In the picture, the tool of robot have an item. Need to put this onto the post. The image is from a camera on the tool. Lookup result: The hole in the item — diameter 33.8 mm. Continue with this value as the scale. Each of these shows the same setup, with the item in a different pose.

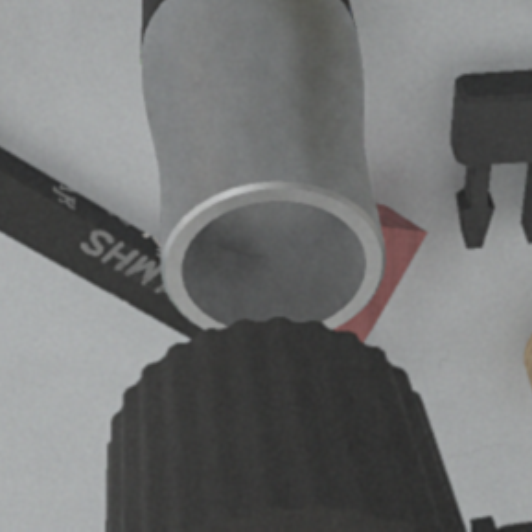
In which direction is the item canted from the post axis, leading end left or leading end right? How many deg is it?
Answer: Left, 3°
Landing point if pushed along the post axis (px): (250, 260)

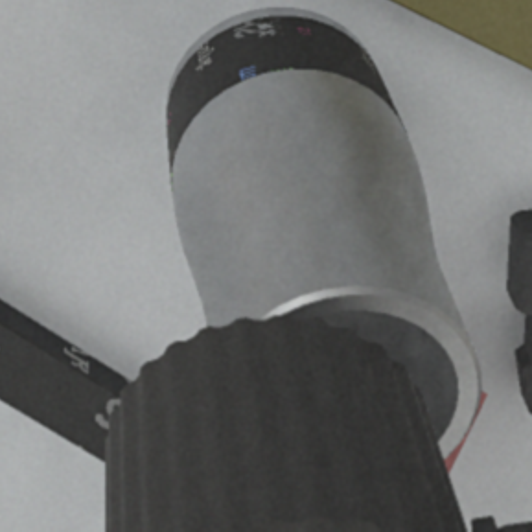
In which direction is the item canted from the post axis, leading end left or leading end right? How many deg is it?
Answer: 0°
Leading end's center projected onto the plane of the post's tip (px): (264, 433)

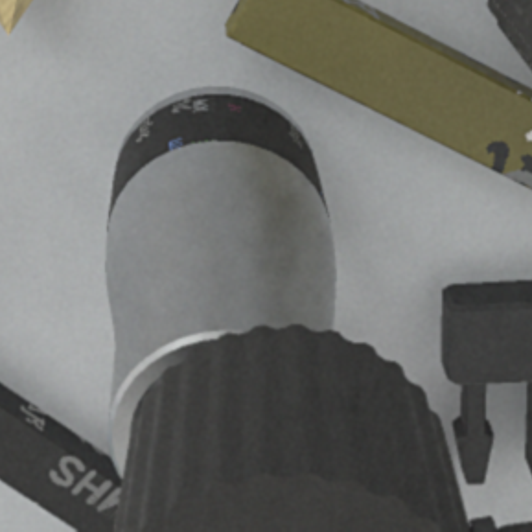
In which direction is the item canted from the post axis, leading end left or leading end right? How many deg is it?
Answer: Right, 3°
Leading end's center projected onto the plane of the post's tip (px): (279, 414)

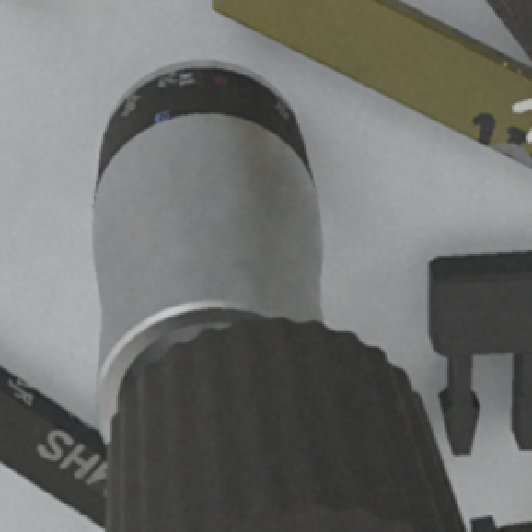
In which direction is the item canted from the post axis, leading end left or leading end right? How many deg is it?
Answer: Left, 2°
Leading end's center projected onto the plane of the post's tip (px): (260, 388)
